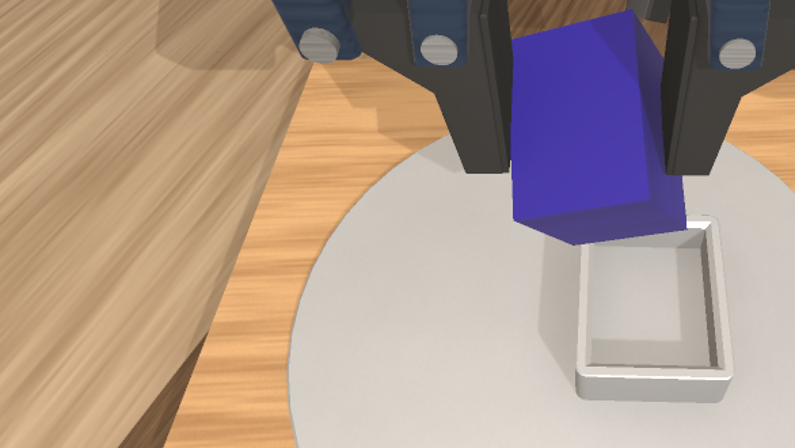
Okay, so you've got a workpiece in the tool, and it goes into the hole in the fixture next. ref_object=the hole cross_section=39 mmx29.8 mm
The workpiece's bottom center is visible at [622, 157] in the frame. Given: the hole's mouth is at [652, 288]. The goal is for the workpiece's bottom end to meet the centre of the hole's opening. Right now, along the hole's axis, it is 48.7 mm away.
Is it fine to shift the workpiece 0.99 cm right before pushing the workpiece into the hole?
No. Tilt the workpiece's back end 18° right and 26° away from the camera, pivoting on its bottom. Then make that move, and guide it straight in.
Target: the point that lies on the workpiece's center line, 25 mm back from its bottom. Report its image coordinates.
[573, 114]
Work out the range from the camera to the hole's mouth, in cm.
17.2 cm
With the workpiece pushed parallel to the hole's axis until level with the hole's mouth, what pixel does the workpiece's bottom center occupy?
[613, 283]
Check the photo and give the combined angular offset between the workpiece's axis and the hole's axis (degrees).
31°
